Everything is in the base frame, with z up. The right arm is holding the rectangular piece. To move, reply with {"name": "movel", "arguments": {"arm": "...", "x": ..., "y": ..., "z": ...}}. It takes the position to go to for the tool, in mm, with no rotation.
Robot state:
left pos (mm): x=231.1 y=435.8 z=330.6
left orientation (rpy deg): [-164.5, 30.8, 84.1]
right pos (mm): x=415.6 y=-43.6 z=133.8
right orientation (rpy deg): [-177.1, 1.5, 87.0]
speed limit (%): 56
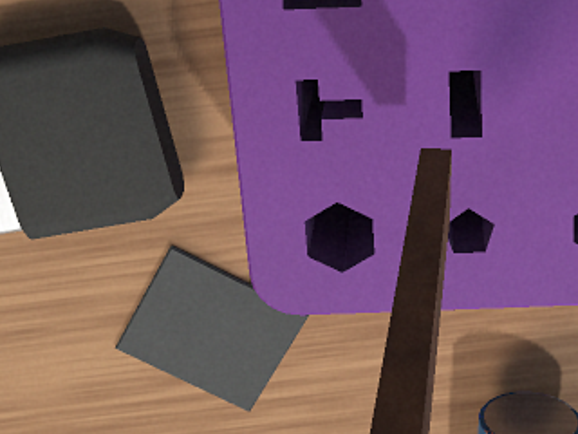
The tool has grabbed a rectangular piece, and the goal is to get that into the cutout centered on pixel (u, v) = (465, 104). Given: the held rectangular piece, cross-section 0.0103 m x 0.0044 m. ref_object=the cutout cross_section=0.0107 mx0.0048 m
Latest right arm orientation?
[-177.1, 1.5, 87.0]
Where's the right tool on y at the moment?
-43.6
